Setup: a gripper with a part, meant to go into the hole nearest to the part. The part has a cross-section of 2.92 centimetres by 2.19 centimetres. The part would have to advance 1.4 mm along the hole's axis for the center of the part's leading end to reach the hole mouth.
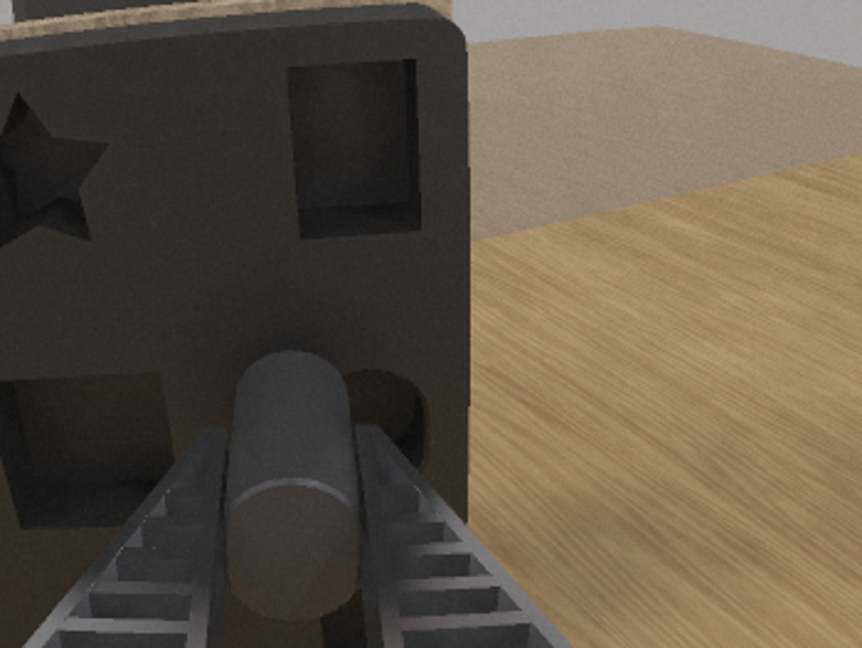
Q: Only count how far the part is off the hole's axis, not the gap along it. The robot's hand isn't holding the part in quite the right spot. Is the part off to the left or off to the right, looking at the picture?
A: It's off to the left.
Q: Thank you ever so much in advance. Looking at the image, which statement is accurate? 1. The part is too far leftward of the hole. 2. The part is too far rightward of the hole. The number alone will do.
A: 1
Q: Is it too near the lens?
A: Yes
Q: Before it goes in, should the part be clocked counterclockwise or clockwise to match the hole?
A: counterclockwise
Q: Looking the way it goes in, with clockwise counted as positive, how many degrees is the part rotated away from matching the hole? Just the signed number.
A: +4
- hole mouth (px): (370, 438)
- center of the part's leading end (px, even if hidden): (292, 415)
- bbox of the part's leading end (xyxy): [239, 352, 344, 473]
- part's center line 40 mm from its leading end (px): (292, 542)
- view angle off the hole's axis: 33°
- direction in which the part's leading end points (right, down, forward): [-0.02, -0.39, 0.92]
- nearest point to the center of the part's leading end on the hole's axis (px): (371, 442)
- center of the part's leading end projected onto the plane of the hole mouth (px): (292, 411)
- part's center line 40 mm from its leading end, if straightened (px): (294, 543)
